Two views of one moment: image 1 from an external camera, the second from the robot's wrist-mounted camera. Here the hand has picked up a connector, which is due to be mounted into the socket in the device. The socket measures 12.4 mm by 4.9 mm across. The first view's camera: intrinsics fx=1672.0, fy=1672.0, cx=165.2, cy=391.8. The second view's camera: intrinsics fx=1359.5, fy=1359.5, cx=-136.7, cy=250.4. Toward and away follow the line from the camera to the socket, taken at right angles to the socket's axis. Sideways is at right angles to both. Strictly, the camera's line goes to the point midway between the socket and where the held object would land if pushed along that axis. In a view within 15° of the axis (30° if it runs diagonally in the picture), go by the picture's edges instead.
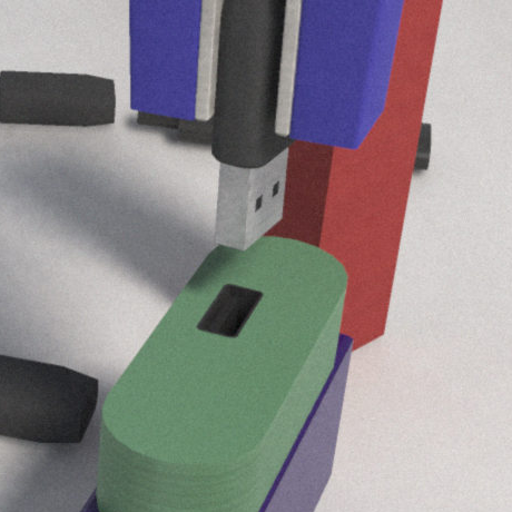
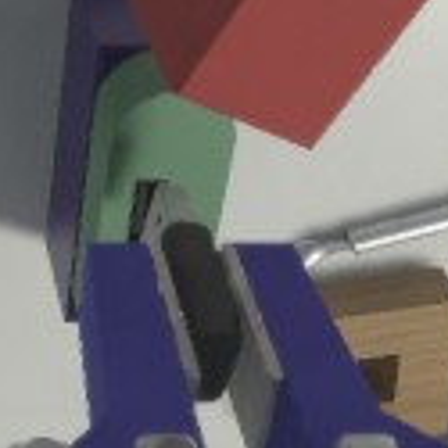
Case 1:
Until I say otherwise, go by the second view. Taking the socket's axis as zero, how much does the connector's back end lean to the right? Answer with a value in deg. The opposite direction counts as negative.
-1
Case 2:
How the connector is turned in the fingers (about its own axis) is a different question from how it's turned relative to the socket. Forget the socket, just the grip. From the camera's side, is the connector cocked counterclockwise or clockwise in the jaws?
clockwise
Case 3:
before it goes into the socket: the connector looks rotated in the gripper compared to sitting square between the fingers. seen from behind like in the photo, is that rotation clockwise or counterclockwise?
clockwise
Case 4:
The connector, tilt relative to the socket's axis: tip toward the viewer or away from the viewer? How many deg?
3° away
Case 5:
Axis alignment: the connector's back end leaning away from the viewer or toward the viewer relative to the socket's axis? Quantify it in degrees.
3° toward
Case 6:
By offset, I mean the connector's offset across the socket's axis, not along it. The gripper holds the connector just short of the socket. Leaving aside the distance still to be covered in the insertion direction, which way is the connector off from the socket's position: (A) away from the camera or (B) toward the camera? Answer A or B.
B
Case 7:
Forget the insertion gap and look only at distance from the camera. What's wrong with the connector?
Too close to the camera.
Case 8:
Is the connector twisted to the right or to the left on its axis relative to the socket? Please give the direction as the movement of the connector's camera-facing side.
right
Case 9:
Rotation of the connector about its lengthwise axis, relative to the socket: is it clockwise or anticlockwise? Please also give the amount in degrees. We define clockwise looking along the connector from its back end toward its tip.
8° clockwise
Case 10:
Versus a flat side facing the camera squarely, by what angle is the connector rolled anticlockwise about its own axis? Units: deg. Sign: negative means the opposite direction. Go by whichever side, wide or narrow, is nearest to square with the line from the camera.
-30
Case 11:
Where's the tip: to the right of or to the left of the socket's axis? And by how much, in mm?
2 mm right
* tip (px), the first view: (248,231)
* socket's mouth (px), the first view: (230,310)
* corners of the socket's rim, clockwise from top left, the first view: (227,284), (261,293), (233,337), (198,328)
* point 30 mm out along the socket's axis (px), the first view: (254,103)
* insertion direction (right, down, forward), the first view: [-0.08, 0.83, 0.56]
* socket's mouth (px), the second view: (146,211)
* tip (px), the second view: (161,215)
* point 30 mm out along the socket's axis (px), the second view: (189,331)
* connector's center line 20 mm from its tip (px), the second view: (186,293)
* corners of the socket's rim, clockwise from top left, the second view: (136,181), (166,180), (156,241), (127,241)
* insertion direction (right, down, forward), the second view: [-0.04, -0.61, 0.79]
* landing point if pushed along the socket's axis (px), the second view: (149,182)
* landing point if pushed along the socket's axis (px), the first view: (241,289)
